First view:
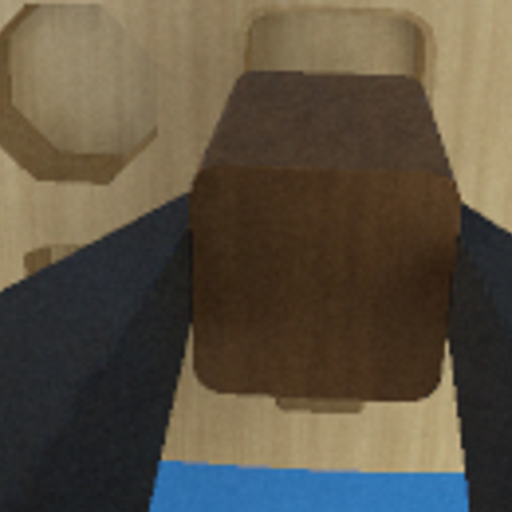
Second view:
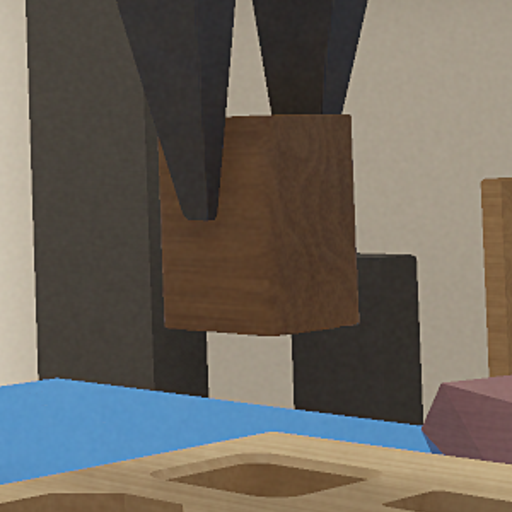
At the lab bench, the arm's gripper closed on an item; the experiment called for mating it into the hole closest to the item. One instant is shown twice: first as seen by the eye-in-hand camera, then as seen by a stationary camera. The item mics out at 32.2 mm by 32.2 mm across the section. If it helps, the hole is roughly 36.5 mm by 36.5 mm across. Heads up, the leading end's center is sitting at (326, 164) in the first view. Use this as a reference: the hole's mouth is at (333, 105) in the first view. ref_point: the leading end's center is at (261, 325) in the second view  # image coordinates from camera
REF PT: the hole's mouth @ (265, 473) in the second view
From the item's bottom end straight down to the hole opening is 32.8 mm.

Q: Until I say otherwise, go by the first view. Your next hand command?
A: It's lined up and straight, so push it straight in.
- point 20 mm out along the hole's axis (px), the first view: (332, 135)
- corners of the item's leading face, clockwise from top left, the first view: (232, 69), (427, 76), (414, 254), (231, 246)
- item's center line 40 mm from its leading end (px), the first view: (322, 269)
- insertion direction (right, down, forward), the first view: [0.07, -0.29, 0.96]
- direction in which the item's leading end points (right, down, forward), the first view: [0.07, -0.29, 0.95]
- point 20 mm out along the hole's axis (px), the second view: (261, 382)
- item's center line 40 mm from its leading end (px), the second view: (254, 145)
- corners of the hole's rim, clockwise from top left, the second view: (147, 474), (254, 452), (385, 472), (278, 497)
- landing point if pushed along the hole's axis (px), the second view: (266, 474)
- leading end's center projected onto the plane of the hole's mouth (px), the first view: (328, 110)
